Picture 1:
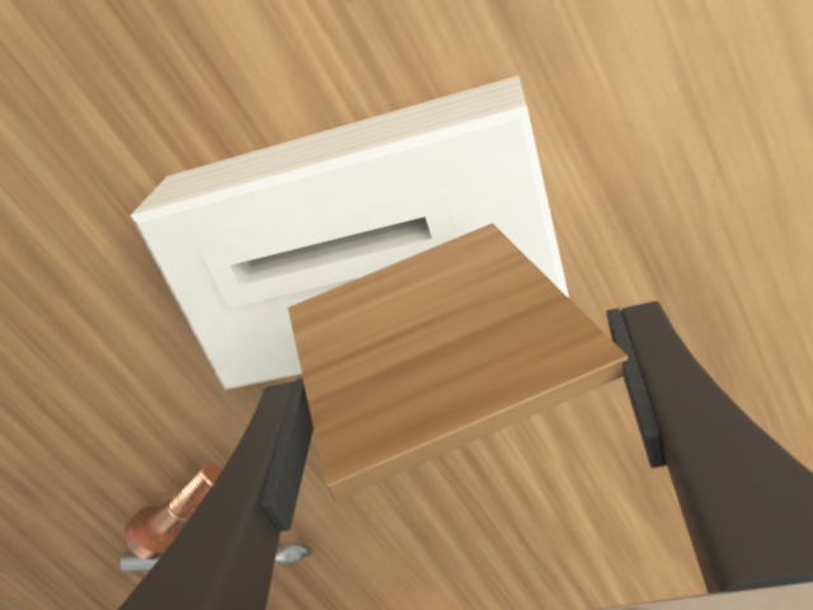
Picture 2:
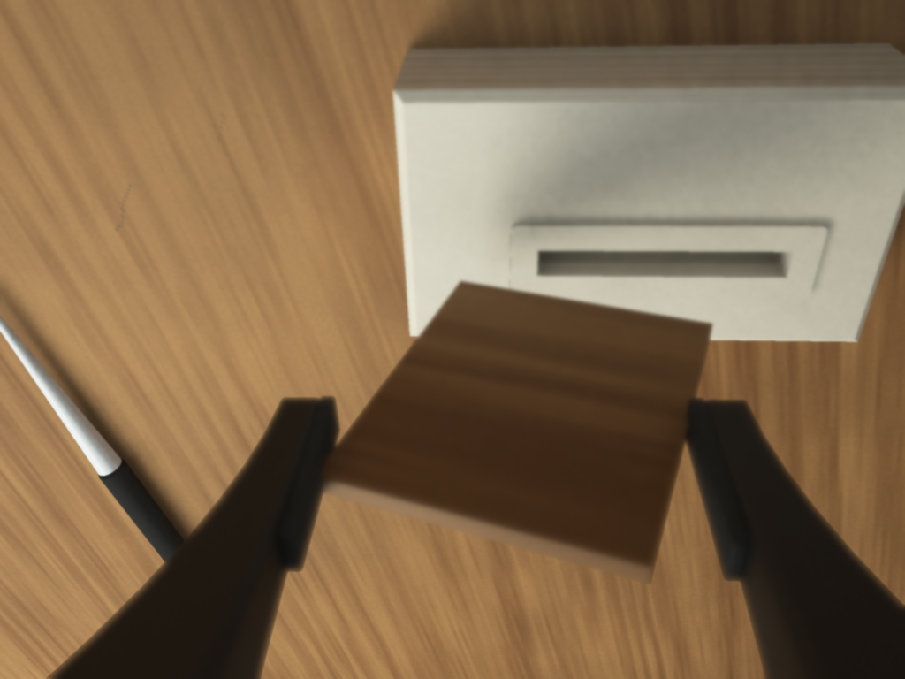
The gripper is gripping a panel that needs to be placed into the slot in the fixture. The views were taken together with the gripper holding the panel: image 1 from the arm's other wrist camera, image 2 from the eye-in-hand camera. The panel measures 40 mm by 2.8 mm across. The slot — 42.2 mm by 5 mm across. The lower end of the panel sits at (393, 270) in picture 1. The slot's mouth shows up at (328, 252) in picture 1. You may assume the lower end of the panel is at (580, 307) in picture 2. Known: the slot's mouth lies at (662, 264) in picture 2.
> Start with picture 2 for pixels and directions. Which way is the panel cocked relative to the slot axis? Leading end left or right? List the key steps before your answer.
Leading end at (580, 307)
30 mm back along its center line: (521, 426)
If it were straight, that would be at (596, 438)
The difference has a component of 70.8 px left
At about 7.82 px/mm, that's 70.8 / 7.82 = 9.1 mm
Its back end leans asin(9.1 / 30) = 18° that way, so its leading end points right
Answer: Right
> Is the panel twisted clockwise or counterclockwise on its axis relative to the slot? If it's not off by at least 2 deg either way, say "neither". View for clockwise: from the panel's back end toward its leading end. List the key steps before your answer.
Across its leading end, its midline runs from (461, 287) to (711, 330)
Matched to the slot, that would run from (461, 285) to (711, 332)
So it's rolled about 1° counterclockwise
Answer: neither
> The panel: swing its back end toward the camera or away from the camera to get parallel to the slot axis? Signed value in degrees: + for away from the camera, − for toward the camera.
6
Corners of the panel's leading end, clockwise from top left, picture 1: (287, 306), (492, 222), (496, 235), (293, 319)
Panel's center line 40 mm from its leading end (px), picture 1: (461, 392)
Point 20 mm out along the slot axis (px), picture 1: (310, 304)
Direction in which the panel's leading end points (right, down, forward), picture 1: [-0.23, -0.44, 0.87]
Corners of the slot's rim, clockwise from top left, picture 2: (537, 250), (793, 251), (786, 277), (536, 276)
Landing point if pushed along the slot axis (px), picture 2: (574, 262)
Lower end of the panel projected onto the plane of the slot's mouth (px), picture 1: (399, 236)
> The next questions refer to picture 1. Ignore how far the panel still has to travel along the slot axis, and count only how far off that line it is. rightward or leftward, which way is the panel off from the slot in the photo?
rightward
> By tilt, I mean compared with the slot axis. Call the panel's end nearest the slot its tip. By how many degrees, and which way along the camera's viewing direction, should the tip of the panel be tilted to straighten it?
9° toward the camera
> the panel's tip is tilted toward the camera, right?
no
